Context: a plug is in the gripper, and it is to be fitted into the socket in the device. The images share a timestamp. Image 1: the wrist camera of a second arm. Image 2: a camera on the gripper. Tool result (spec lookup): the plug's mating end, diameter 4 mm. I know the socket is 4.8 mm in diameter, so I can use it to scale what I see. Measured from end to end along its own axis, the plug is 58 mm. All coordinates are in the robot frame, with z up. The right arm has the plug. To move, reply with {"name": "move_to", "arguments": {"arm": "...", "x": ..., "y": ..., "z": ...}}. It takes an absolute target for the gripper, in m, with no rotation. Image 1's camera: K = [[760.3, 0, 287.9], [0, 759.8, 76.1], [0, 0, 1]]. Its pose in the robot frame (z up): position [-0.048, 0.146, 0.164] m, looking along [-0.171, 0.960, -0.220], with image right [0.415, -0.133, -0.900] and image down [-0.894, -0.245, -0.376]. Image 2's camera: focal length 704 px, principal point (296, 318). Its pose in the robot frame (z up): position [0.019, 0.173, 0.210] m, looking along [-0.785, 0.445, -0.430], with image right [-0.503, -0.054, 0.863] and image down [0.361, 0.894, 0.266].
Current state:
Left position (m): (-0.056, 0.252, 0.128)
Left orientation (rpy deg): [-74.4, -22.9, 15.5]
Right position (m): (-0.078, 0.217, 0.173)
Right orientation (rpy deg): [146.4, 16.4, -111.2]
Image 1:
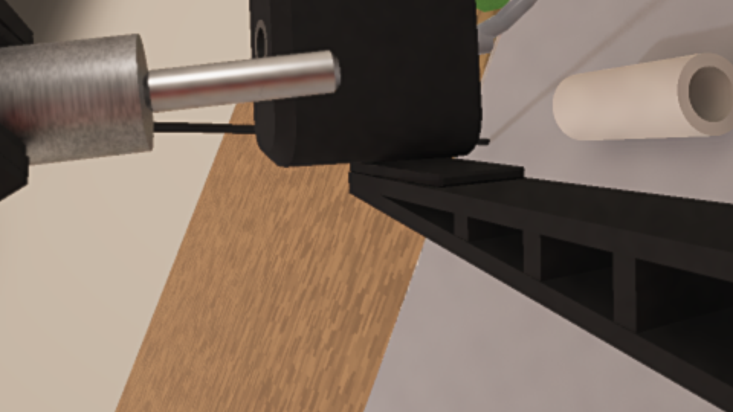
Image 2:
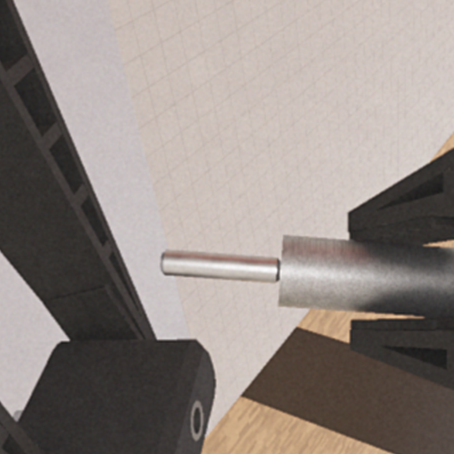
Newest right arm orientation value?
[146.4, 16.4, -111.2]
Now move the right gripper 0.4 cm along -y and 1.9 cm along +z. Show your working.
Now at (-0.078, 0.217, 0.173)
Move by (0.000, -0.004, 0.019)
x: -0.078 + 0.000 = -0.078
y: 0.217 - 0.004 = 0.213
z: 0.173 + 0.019 = 0.192
Final answer: {"name": "move_to", "arguments": {"arm": "right", "x": -0.078, "y": 0.213, "z": 0.192}}
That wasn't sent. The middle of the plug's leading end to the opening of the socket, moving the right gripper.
{"name": "move_to", "arguments": {"arm": "right", "x": -0.083, "y": 0.248, "z": 0.175}}
